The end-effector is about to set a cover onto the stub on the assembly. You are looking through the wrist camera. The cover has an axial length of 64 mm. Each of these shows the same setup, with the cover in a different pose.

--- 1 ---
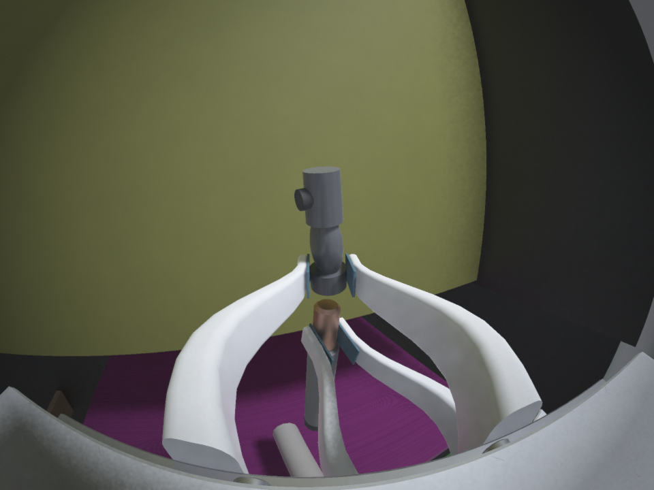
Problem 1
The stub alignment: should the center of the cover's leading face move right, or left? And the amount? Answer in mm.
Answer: 0 mm

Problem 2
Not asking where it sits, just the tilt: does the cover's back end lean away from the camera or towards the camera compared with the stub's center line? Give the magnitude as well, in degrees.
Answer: towards, 6.7°

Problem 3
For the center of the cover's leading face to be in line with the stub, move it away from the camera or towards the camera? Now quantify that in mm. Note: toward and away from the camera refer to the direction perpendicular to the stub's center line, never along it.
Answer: towards, 6 mm

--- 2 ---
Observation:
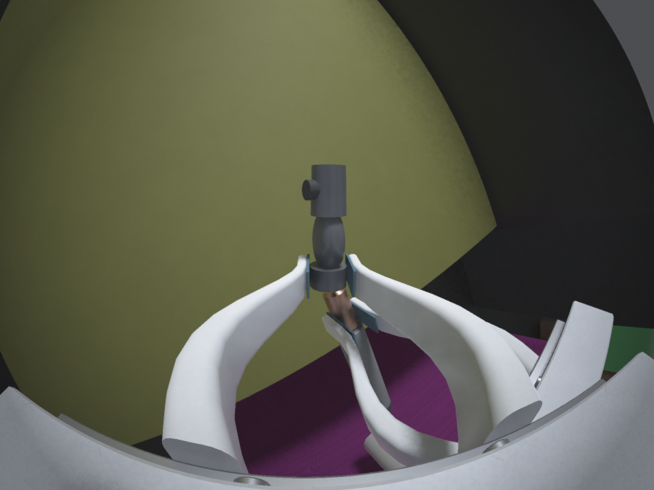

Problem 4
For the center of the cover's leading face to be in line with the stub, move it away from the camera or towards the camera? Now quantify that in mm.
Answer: away, 15 mm

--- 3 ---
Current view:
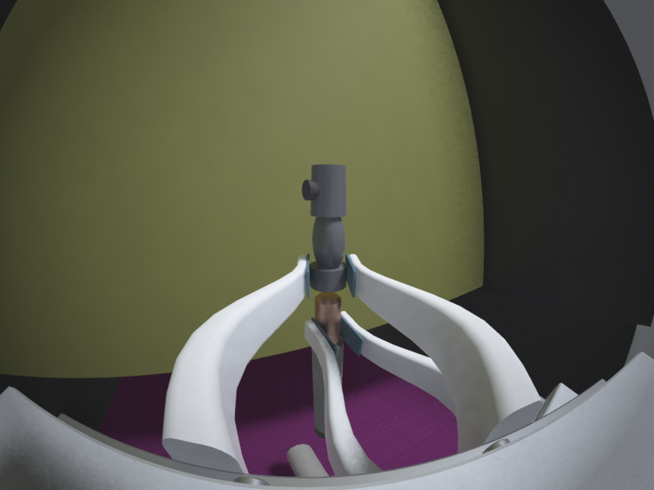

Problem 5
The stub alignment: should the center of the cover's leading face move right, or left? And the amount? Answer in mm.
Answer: 0 mm

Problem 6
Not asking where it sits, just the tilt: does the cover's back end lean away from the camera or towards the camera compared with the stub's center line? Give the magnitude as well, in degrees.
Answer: 0.0°

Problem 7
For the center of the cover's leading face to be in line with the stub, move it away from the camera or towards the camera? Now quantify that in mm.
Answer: 0 mm

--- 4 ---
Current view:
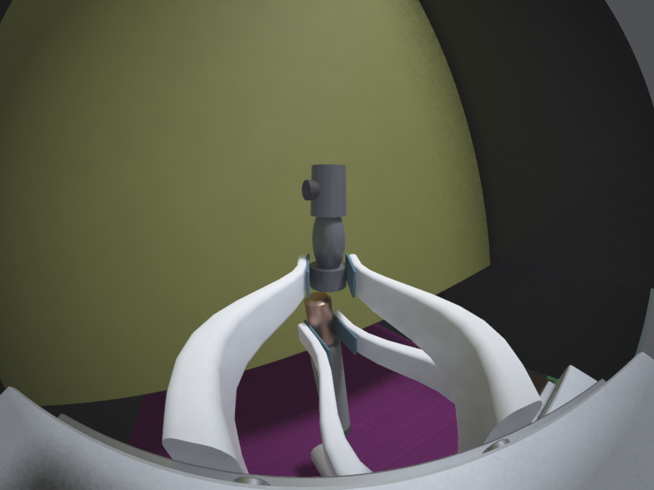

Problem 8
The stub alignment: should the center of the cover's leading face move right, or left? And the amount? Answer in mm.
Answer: left, 7 mm

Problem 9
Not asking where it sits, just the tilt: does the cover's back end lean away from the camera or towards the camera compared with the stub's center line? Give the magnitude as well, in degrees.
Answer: away, 0.4°

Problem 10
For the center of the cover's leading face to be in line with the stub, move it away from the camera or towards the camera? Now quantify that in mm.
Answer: towards, 2 mm
